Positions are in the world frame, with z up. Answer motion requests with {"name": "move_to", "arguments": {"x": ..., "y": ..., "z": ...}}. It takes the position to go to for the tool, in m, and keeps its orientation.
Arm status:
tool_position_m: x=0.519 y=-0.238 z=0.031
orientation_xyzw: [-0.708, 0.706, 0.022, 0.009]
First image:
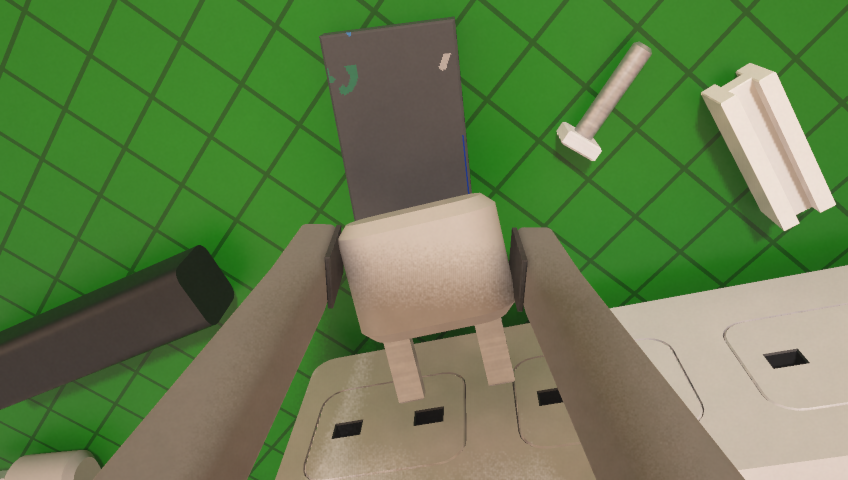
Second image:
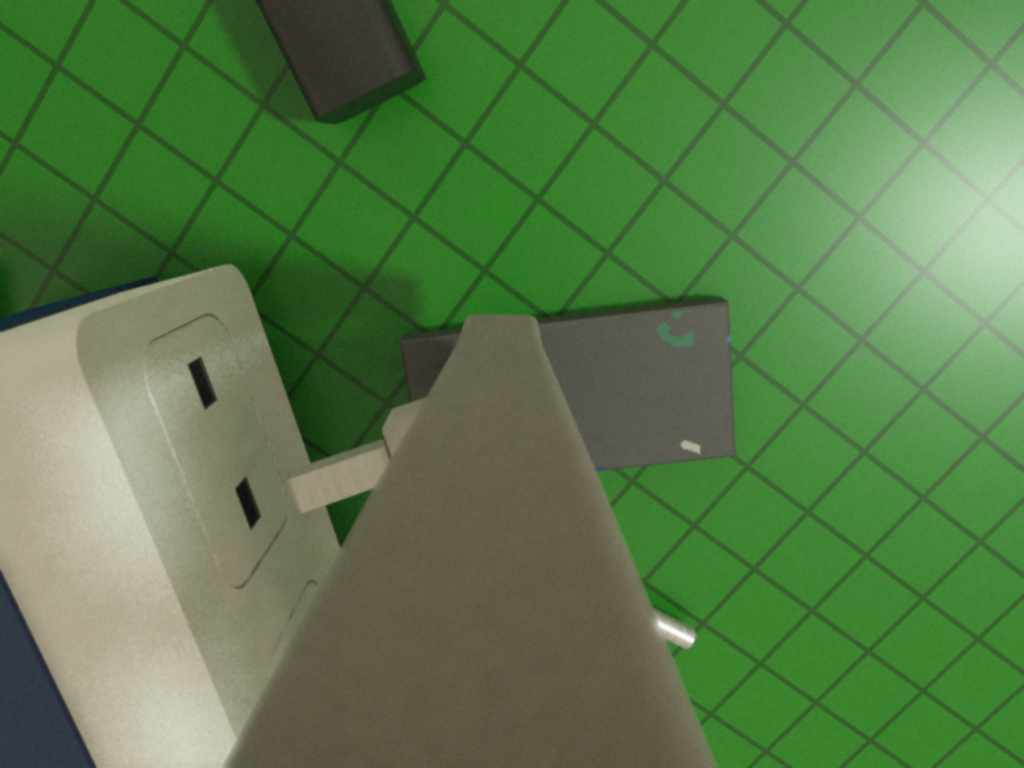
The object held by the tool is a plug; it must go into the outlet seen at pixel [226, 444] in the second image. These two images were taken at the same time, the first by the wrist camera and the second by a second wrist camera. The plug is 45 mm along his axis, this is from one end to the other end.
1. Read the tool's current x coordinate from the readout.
0.519 m
